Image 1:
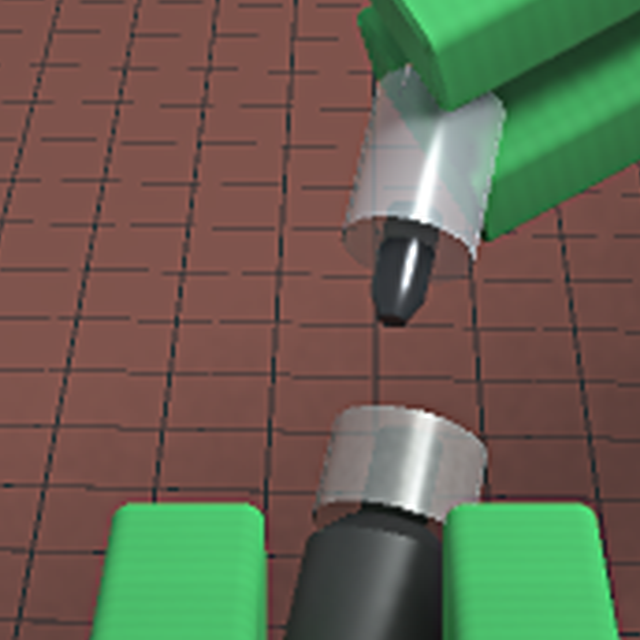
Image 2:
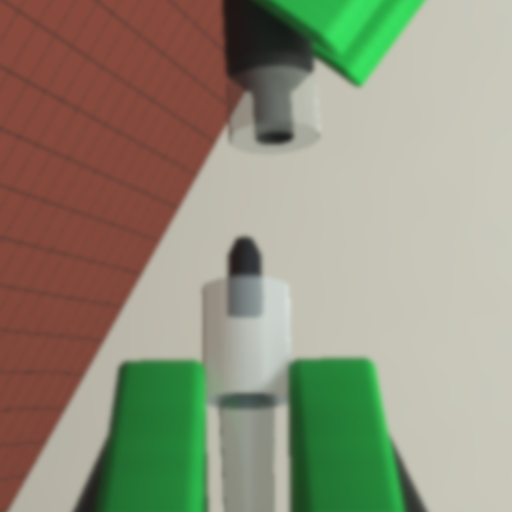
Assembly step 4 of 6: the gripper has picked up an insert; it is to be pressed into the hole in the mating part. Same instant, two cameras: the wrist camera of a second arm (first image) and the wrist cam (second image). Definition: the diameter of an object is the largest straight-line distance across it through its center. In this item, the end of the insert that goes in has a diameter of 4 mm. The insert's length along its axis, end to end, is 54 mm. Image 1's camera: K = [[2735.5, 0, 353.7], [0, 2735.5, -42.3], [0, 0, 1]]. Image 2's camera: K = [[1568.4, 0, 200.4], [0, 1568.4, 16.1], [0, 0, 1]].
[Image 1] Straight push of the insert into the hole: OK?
Not yet. Swing the insert's back end 2 deg towards the camera, pivoting on its tip. Move the insert 3 mm right and 5 mm towards the camera. Then push it straight in.
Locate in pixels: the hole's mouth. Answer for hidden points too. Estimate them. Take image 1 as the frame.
(410, 439)
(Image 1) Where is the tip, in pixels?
(391, 320)
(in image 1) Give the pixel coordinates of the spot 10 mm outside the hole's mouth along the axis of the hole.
(439, 305)
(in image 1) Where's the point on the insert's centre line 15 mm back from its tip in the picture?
(432, 140)
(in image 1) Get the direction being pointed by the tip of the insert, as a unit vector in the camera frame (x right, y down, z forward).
[-0.21, 0.81, -0.55]
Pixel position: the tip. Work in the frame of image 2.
(244, 238)
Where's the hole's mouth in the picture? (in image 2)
(274, 138)
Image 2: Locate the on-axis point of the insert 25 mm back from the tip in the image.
(248, 464)
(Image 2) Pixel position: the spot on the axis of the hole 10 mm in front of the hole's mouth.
(279, 222)
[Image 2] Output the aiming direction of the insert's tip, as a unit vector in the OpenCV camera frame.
[-0.01, -0.91, 0.42]
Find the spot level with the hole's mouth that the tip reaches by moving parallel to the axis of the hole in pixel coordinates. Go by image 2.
(239, 153)
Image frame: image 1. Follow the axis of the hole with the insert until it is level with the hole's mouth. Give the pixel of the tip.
(360, 456)
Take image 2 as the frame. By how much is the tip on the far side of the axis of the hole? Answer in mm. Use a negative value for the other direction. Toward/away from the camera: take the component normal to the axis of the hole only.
+4
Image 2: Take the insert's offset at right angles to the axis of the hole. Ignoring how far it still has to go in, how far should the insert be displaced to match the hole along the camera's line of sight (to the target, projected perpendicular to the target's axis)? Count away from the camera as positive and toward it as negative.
-4 mm
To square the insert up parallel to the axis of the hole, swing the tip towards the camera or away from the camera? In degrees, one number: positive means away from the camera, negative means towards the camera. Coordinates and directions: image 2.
+1
